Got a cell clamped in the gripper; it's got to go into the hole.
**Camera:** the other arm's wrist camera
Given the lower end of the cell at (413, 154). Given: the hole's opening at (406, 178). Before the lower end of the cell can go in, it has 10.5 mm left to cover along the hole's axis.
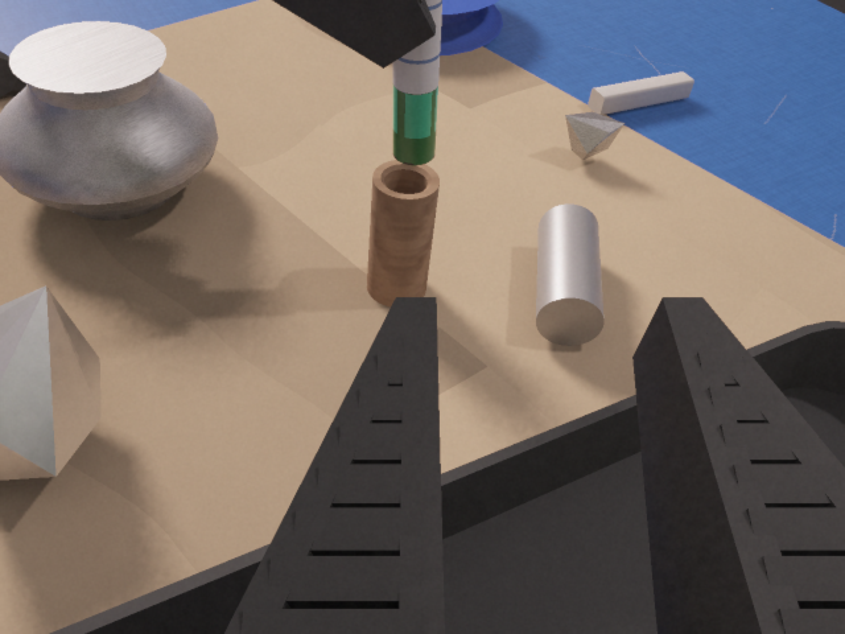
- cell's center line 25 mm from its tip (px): (416, 60)
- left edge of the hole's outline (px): (384, 176)
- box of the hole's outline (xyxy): [384, 166, 427, 191]
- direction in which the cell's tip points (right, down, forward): [-0.02, 0.71, 0.71]
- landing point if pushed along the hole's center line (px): (410, 189)
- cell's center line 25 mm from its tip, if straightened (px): (422, 60)
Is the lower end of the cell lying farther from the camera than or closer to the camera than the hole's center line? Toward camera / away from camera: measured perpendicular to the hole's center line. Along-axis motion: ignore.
closer
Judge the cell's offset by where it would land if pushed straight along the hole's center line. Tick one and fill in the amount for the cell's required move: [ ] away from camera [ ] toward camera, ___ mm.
Away from camera, 4.5 mm
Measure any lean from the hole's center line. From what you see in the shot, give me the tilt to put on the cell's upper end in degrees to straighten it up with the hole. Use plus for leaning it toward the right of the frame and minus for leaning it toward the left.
3°
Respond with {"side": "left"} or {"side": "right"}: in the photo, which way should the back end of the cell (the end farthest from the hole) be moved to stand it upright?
{"side": "right"}
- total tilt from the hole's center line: 3 degrees
